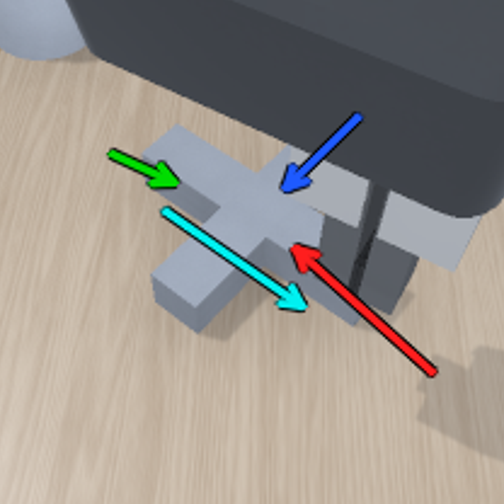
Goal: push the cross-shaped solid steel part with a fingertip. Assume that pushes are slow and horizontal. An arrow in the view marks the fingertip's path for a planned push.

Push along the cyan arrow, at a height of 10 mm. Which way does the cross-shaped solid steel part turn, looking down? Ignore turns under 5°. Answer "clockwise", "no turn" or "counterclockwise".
counterclockwise
